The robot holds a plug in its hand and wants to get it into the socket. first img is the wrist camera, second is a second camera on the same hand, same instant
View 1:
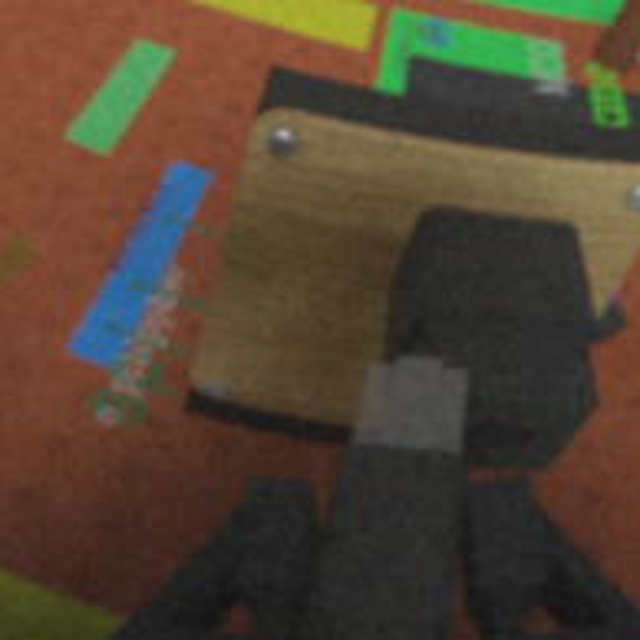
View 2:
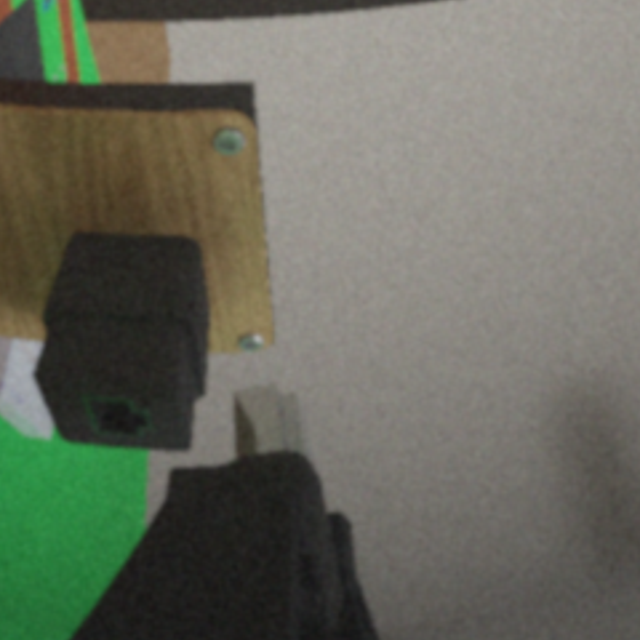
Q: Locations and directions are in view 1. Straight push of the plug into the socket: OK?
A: Not yet. Tilt the plug's back end 4 degrees right and 4 degrees away from the camera, pivoting on its leading end. Turn it 13 degrees clockwise, as seen from its back end. Shift the plug 0.0096 m right and 0.0316 m away from the camera. Then slide it straight in.
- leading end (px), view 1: (418, 380)
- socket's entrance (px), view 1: (491, 437)
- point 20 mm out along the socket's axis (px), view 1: (496, 538)
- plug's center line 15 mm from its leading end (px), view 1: (403, 468)
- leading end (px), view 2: (265, 405)
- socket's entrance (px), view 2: (113, 417)
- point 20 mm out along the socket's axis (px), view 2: (97, 500)
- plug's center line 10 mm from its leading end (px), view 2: (269, 450)
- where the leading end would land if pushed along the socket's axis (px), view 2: (264, 367)
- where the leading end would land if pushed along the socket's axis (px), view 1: (419, 332)
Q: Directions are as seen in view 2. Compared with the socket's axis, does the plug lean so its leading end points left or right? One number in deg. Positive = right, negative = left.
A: -2
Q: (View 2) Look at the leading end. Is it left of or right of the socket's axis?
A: right
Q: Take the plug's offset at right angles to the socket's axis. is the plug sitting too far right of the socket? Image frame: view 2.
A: yes
